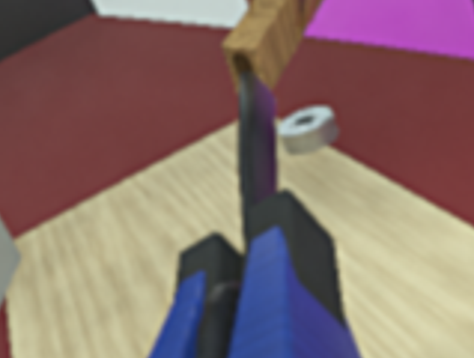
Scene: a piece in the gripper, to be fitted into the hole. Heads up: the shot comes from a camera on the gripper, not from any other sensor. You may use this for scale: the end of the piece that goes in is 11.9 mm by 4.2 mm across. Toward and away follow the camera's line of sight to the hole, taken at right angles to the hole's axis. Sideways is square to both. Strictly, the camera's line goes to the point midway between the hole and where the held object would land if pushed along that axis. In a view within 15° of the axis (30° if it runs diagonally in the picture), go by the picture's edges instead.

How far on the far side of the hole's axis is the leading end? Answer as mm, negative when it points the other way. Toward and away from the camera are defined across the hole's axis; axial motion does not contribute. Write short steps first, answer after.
Leading end at [257, 82], hole at [244, 72]
Gap along the axis ≈ 4.1 mm
Pushed straight in, it lands at [263, 72]
Its miss has a component of 10.1 px towards the camera
Scale that way ≈ 2.5 px/mm
Offset = 10.1 / 2.5 = 4.0 mm
Answer: -4.0
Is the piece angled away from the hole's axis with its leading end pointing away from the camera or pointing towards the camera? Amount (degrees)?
Away, 27°
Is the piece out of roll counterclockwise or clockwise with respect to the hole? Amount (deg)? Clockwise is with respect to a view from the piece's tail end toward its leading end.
Counterclockwise, 27°
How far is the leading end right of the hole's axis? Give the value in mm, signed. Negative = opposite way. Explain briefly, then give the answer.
Leading end at [257, 82], hole at [244, 72]
Gap along the axis ≈ 4.1 mm
Pushed straight in, it lands at [263, 72]
Its miss has a component of 16.2 px right
Scale that way ≈ 3.82 px/mm
Offset = 16.2 / 3.82 = 4.2 mm
Answer: 4.2
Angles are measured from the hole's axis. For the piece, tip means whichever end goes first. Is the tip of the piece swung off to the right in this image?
No.
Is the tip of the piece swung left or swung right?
It's swung left.
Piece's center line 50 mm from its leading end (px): [257, 195]
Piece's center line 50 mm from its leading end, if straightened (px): [166, 233]
